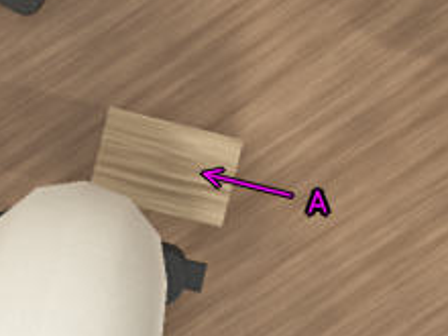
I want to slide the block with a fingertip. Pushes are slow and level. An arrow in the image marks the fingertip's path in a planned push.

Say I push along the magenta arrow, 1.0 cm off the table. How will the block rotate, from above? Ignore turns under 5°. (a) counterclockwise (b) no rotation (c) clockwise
b
